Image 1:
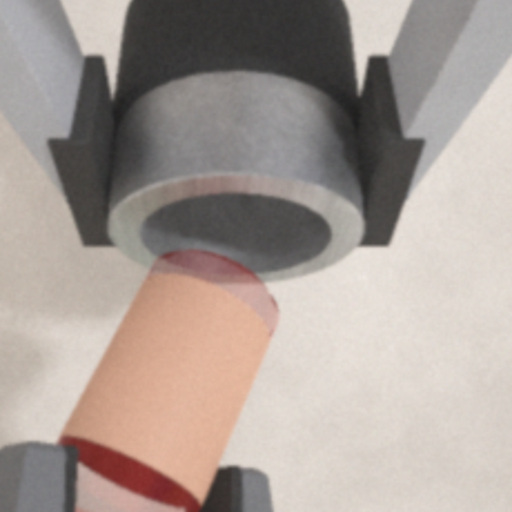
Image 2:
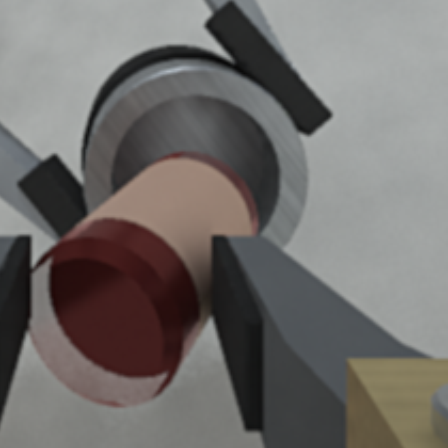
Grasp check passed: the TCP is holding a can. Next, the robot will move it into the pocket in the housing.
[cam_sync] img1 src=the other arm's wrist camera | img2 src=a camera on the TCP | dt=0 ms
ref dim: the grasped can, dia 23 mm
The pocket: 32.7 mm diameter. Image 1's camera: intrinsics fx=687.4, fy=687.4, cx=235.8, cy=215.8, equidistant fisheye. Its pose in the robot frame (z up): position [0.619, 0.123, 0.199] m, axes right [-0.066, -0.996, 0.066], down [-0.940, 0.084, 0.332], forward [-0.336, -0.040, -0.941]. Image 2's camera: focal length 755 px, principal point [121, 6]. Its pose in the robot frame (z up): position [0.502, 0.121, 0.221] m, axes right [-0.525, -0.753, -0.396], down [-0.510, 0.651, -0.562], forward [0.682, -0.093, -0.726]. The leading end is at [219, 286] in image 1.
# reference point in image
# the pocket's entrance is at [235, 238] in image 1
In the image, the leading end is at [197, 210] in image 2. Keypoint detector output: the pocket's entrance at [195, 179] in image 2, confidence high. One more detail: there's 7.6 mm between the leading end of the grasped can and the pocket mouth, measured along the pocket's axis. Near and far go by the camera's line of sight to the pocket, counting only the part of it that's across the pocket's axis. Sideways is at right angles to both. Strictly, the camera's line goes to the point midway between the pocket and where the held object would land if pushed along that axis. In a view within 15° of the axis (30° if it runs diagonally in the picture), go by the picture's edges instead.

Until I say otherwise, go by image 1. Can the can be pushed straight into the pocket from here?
No. Tilt the can's back end 21.1° right and 11.2° away from the camera, pivoting on its leading end. Then push it straight in.
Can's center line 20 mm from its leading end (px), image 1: [170, 387]
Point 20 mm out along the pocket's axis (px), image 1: [234, 353]
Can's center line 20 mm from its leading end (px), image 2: [159, 253]
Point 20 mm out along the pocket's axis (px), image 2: [207, 208]
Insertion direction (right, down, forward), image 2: [0.00, -0.01, 1.00]
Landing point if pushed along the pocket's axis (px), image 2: [193, 199]
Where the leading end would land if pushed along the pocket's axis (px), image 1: [219, 245]
